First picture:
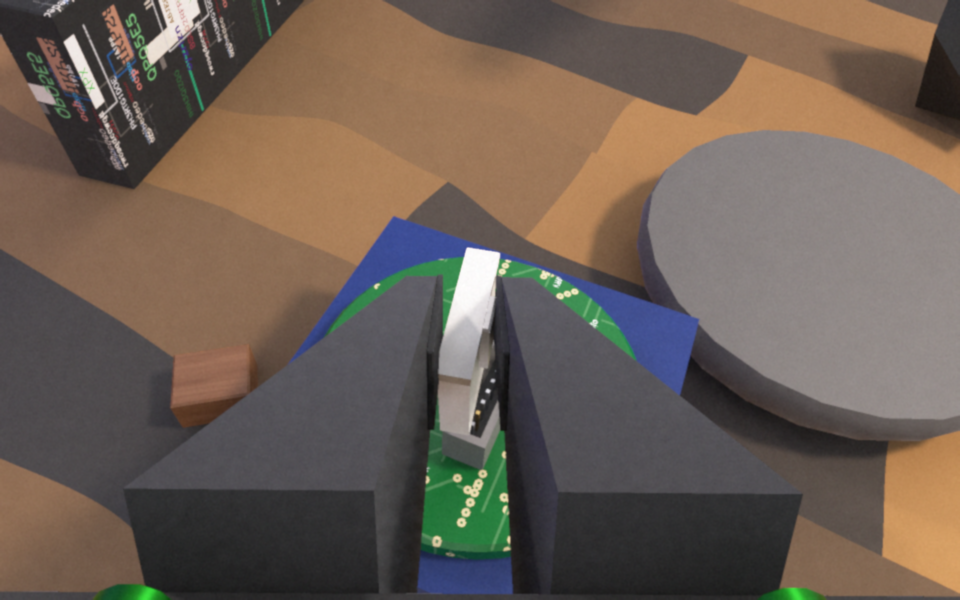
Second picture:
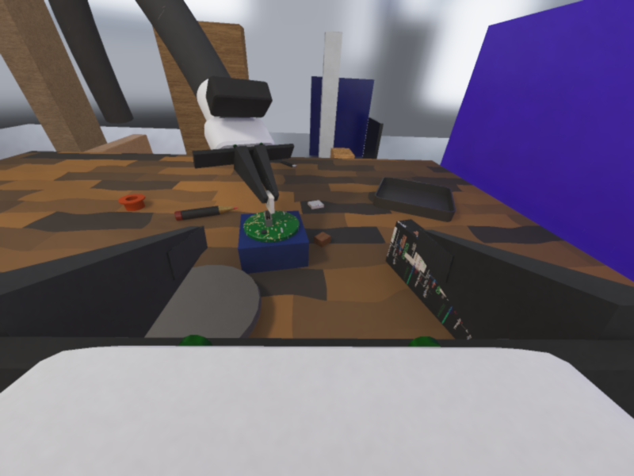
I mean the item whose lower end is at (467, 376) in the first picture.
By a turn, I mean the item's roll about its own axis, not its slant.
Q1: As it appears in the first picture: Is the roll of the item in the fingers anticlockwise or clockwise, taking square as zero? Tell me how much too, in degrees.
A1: 11° clockwise
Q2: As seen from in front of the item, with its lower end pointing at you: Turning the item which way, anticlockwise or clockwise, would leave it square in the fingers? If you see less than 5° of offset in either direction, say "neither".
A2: clockwise
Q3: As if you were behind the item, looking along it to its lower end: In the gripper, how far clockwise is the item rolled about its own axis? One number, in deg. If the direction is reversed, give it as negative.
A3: 11
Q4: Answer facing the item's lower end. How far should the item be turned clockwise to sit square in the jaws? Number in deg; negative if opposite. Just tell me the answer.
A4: 11
